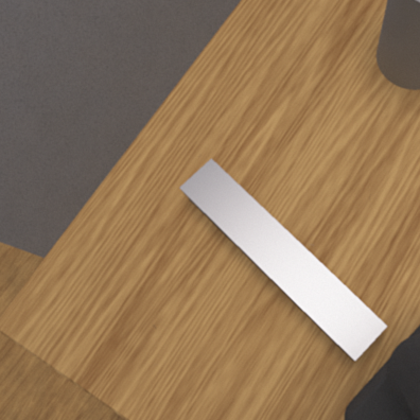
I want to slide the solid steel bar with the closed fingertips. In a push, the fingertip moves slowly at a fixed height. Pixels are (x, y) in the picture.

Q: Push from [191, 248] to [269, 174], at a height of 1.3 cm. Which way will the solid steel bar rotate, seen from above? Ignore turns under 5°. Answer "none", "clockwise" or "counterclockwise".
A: clockwise
